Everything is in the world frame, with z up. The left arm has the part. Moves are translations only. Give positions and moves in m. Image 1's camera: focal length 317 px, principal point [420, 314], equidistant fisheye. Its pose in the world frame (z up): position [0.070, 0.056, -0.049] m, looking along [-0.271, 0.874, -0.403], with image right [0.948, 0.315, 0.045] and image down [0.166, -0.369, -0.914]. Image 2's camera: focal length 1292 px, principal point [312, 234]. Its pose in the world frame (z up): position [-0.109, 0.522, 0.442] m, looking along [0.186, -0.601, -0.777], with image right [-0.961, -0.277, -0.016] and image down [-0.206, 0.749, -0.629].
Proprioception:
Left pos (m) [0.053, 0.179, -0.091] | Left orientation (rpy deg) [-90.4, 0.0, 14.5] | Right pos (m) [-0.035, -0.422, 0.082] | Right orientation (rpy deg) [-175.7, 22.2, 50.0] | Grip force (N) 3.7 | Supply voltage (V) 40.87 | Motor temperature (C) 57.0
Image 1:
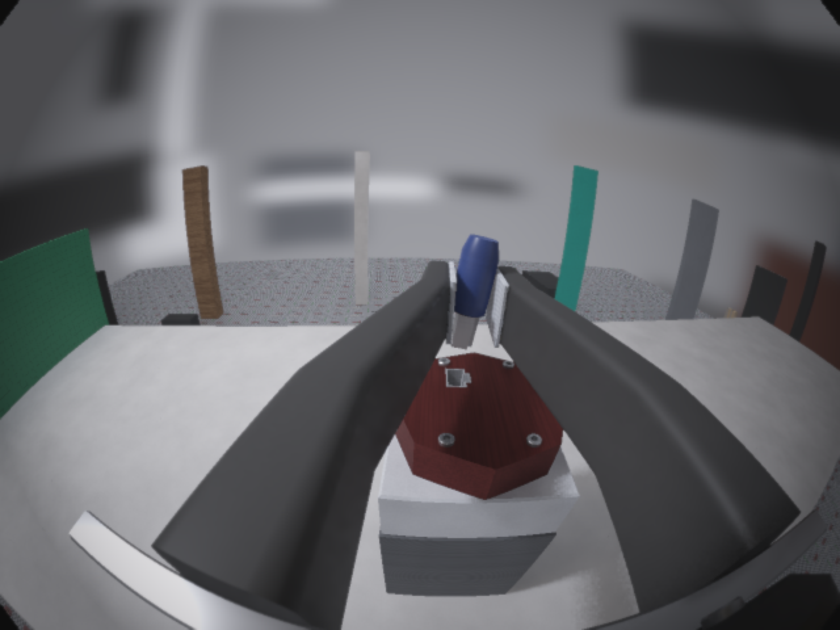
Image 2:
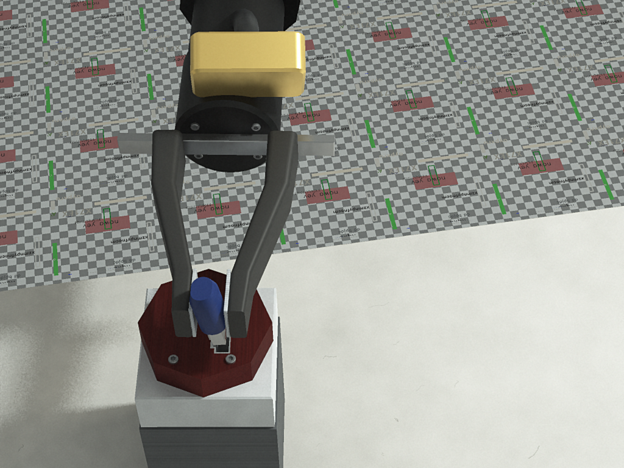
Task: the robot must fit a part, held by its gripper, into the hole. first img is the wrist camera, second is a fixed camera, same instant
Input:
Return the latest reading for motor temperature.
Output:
57.0 C

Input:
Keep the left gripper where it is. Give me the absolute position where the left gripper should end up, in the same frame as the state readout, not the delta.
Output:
[0.053, 0.179, -0.091]

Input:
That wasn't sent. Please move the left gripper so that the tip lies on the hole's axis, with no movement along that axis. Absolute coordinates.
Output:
[0.054, 0.174, -0.091]
